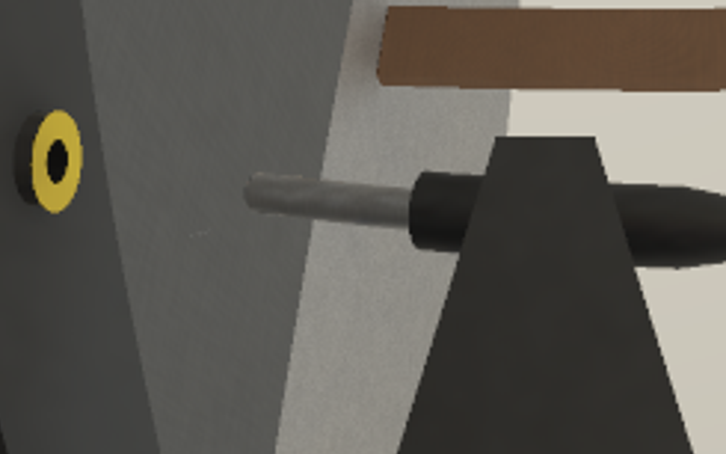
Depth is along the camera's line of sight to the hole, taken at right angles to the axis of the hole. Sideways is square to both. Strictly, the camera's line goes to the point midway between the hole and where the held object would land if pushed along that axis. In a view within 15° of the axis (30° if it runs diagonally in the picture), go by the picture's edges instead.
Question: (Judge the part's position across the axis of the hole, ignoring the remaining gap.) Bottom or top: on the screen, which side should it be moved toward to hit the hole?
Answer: top

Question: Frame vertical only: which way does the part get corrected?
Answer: Toward the top

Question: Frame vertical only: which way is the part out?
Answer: Toward the bottom

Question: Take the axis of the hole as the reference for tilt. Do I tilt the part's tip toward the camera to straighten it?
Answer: Yes.

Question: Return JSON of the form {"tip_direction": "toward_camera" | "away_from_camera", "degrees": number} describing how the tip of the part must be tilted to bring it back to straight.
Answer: {"tip_direction": "toward_camera", "degrees": 8}

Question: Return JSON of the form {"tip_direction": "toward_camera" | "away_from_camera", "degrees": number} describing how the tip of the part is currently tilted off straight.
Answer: {"tip_direction": "away_from_camera", "degrees": 8}

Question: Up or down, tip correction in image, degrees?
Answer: Down 2°
